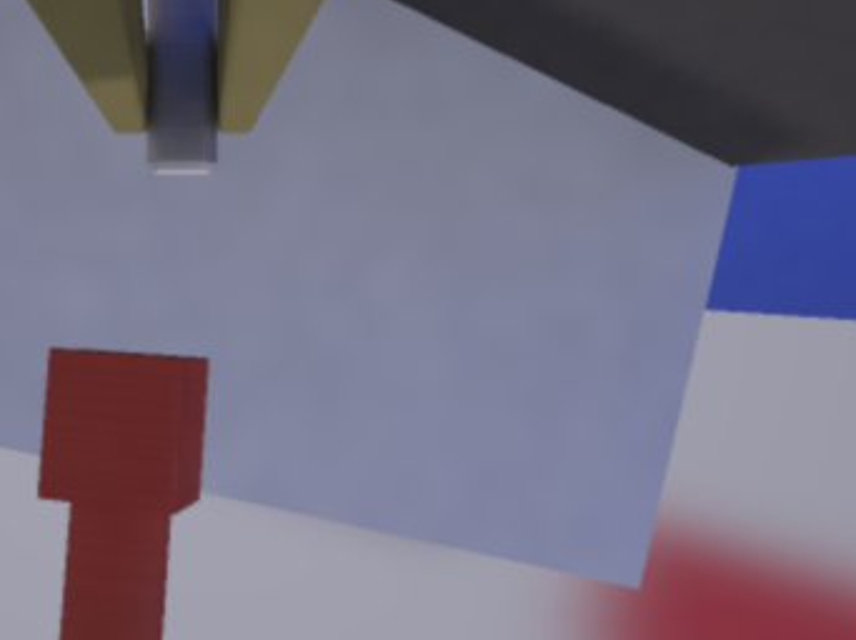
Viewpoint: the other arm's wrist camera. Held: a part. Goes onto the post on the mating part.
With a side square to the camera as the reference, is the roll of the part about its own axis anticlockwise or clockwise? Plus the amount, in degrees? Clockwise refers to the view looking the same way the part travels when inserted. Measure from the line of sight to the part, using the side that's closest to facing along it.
Anticlockwise, 19°
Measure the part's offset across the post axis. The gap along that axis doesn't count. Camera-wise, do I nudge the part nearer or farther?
farther
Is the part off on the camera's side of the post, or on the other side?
the camera's side
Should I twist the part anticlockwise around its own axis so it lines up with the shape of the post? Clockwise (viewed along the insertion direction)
No
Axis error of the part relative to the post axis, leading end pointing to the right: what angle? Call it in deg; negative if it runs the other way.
4
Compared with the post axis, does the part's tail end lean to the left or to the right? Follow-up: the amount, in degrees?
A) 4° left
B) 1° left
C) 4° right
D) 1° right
A
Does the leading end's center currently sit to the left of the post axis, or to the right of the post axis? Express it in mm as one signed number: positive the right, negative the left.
-8.3
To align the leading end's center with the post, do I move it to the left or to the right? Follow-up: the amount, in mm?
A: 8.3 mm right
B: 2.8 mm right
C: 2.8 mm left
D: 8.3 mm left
A
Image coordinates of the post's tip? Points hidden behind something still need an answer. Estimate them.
(182, 172)
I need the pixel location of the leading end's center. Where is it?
(131, 352)
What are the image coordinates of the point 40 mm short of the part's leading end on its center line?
(112, 609)
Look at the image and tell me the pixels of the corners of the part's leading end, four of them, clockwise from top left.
(46, 347), (84, 348), (211, 357), (185, 357)
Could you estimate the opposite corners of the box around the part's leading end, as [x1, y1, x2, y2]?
[46, 347, 211, 357]
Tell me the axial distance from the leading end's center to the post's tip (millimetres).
30.8 mm
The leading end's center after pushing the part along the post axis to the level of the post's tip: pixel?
(132, 162)
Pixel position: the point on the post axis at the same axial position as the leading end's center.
(182, 352)
